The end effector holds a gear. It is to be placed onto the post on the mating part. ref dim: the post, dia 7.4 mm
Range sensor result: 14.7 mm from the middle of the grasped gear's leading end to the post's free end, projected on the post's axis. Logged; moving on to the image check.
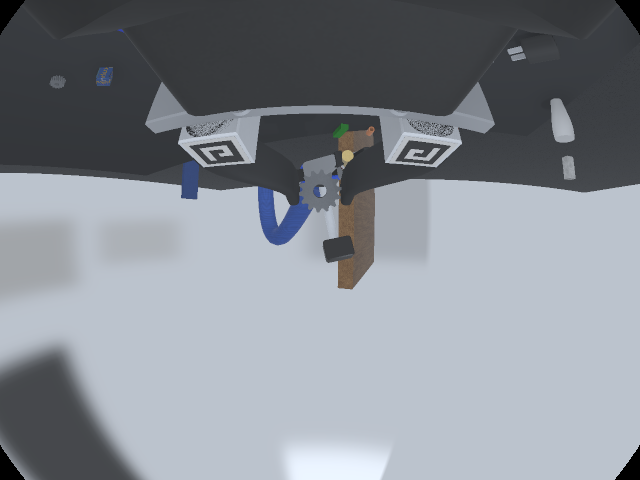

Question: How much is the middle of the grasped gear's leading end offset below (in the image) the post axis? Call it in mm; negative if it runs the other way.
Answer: 22.1
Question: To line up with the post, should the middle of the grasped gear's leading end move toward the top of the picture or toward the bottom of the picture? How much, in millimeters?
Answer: Up, 22.1 mm
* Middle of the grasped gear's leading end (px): [320, 190]
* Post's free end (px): [347, 155]
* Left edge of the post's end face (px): [341, 155]
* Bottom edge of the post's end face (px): [347, 161]
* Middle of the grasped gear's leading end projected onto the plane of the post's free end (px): [322, 189]
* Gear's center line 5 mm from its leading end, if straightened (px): [319, 191]
